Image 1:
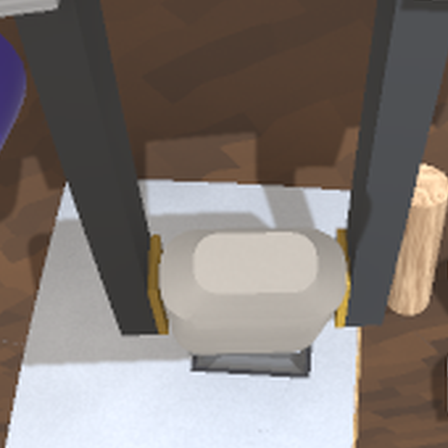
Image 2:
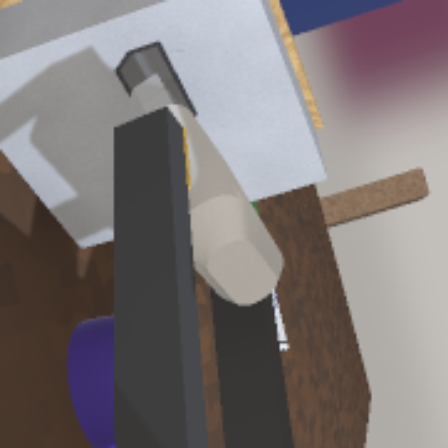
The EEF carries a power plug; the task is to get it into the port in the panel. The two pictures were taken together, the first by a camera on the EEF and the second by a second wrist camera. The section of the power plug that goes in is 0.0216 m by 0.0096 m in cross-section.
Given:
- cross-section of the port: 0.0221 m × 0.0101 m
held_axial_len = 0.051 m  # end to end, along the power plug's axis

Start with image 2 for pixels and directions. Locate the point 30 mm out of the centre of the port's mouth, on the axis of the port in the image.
(158, 189)
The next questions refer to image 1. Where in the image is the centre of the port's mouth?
(252, 347)
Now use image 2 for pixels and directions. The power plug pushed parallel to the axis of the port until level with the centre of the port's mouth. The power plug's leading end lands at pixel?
(160, 90)
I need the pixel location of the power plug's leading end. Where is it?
(161, 118)
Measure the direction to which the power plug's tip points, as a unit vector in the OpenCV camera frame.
[-0.29, -0.48, 0.83]
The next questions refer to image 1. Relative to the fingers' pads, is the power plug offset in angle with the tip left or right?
Left
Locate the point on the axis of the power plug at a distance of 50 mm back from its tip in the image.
(255, 263)
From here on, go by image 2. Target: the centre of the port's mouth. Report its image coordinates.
(154, 87)
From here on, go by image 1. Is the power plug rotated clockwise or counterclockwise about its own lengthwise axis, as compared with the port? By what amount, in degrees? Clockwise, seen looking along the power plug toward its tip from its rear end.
Counterclockwise, 7 degrees
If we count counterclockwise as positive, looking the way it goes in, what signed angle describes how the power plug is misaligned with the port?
7°
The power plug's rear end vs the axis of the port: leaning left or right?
Right
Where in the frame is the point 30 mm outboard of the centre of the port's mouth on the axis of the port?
(247, 269)
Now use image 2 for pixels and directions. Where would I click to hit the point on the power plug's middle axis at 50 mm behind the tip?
(242, 272)
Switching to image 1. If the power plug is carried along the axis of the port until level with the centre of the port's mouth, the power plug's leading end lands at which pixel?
(245, 351)
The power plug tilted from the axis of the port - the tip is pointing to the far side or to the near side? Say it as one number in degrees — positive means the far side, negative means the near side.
18
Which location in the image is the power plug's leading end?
(243, 330)
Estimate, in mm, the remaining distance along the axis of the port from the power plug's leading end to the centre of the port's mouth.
8.9 mm
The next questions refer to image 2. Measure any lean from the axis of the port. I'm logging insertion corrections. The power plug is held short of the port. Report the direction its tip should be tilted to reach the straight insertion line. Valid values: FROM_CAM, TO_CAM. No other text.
TO_CAM
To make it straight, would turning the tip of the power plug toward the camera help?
Yes
